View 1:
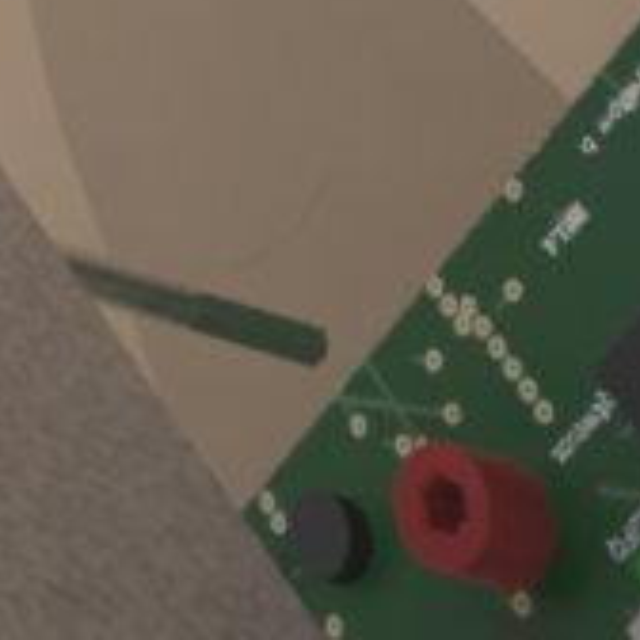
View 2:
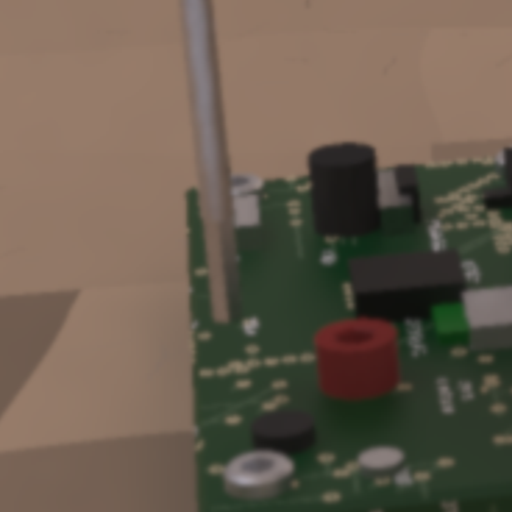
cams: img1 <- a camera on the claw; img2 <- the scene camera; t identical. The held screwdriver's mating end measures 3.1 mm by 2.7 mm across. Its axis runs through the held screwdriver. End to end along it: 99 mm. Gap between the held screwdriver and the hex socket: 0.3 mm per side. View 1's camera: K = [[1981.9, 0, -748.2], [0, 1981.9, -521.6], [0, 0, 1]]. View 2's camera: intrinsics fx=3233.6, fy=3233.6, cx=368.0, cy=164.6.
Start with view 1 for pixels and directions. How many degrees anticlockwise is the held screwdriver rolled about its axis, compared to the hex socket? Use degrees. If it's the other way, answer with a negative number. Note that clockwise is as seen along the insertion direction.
-1

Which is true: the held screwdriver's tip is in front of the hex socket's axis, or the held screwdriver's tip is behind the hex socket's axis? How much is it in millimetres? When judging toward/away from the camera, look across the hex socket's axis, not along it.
behind, 8.7 mm

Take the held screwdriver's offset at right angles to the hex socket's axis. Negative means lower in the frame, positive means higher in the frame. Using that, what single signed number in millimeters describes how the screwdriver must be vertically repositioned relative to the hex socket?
-7.2 mm

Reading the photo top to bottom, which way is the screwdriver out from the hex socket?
Toward the top

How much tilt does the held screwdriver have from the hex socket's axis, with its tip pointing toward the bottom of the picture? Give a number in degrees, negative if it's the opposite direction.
0
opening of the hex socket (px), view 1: (440, 505)
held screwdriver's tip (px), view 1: (314, 345)
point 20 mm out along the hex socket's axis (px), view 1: (161, 422)
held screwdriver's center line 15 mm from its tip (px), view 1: (120, 285)
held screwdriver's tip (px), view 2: (228, 317)
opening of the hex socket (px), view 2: (355, 335)
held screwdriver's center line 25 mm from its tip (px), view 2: (201, 56)
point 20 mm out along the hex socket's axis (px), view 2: (336, 128)
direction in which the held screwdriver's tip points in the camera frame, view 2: [0.08, 0.94, 0.34]
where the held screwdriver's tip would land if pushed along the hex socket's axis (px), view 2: (231, 346)
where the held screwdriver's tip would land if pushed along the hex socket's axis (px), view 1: (350, 356)

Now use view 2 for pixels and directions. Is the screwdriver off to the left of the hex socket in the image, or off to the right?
It's off to the left.

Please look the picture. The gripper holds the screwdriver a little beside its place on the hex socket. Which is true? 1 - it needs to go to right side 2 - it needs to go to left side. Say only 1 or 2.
1
